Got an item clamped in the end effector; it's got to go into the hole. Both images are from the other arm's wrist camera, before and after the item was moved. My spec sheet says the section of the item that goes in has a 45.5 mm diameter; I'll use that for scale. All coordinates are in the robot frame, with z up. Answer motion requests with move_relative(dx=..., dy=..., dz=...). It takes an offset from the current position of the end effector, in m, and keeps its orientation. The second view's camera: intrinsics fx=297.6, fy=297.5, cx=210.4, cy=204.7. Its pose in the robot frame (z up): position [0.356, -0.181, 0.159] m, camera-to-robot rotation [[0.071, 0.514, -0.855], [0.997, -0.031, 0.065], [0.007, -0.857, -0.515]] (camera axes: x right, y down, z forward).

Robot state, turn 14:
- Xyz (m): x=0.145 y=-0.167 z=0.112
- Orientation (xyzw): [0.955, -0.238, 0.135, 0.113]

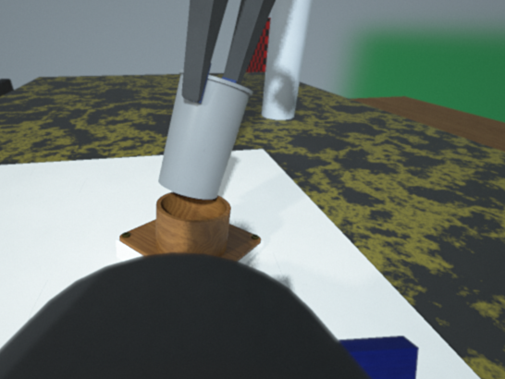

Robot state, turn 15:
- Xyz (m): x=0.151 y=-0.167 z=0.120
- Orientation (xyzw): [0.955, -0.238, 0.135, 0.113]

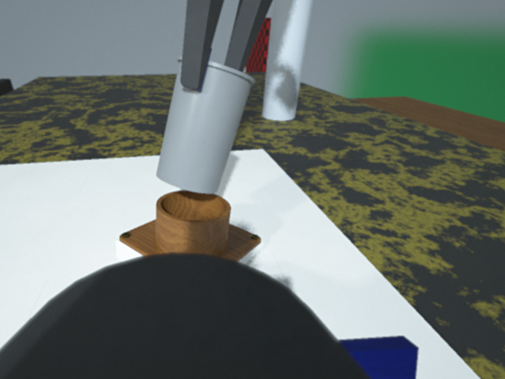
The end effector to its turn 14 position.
move_relative(dx=-0.006, dy=0.000, dz=-0.008)
